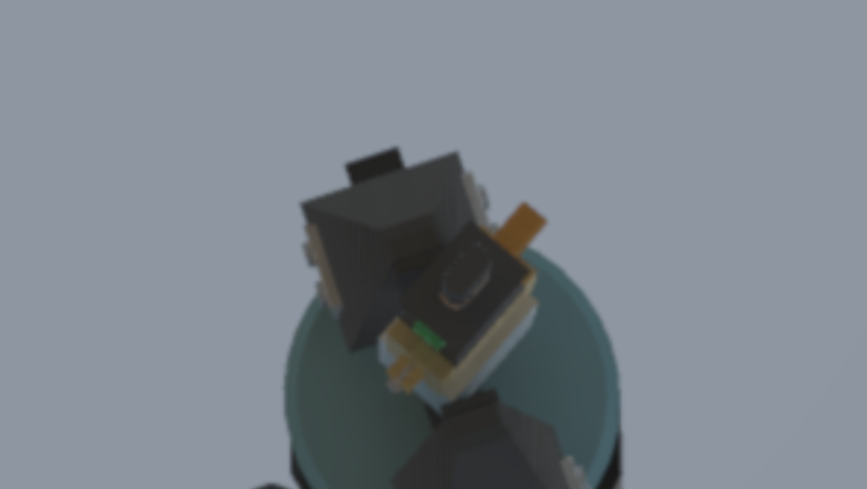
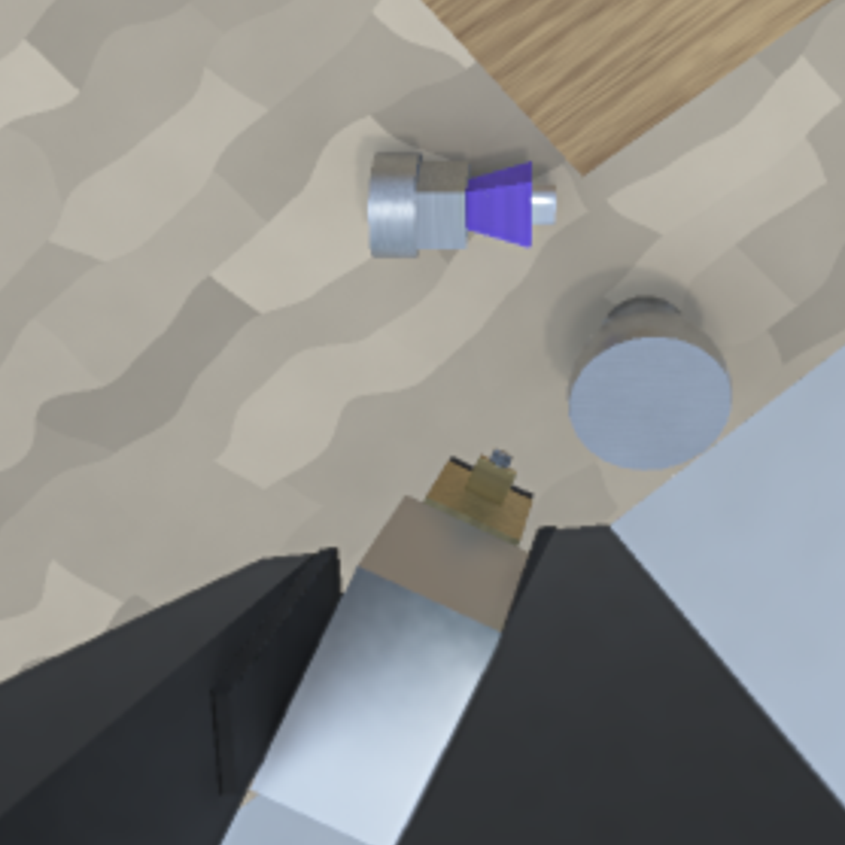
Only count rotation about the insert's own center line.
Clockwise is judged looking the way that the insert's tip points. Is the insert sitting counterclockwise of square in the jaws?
No

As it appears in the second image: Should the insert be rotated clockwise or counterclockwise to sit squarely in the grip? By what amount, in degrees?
31° counterclockwise

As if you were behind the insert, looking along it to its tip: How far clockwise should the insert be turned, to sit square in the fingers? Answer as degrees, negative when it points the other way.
-31
